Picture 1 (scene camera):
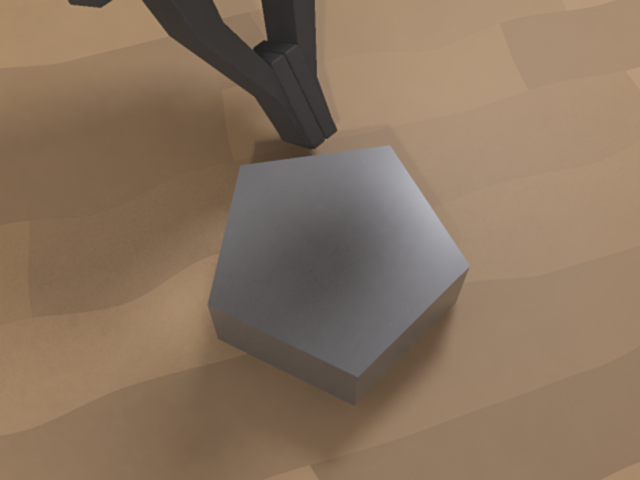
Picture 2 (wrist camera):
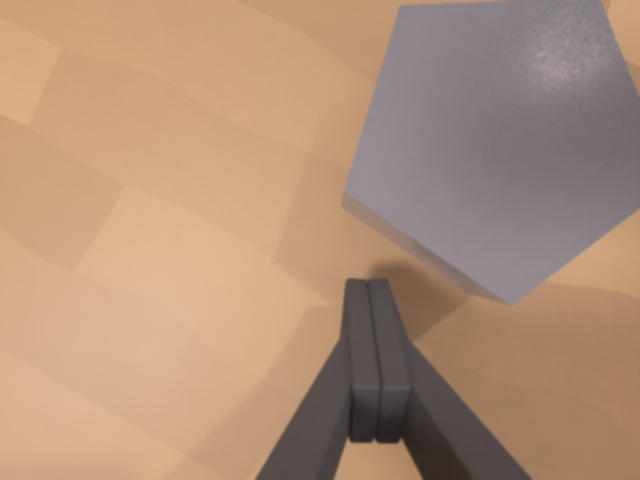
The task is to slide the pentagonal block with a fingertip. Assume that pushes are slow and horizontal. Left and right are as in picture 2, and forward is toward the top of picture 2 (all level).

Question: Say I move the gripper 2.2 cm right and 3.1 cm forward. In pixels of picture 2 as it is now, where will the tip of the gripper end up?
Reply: (442, 196)

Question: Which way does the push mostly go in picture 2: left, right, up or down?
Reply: up

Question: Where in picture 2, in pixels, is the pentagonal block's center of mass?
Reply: (479, 151)

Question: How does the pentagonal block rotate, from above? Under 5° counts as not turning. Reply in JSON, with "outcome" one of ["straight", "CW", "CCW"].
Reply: {"outcome": "straight"}

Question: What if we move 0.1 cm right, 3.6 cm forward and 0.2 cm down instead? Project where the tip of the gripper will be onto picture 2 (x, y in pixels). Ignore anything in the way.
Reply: (365, 181)
